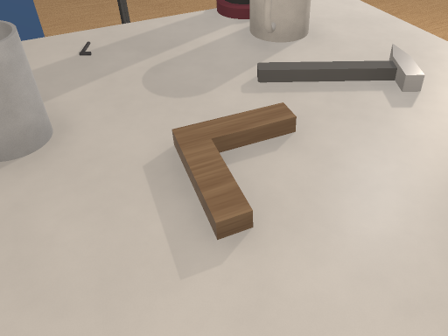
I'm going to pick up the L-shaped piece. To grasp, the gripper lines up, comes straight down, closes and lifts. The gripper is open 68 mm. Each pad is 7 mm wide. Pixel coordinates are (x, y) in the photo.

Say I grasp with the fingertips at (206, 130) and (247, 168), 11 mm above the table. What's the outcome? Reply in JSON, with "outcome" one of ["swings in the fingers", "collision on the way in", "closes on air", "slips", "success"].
{"outcome": "collision on the way in"}
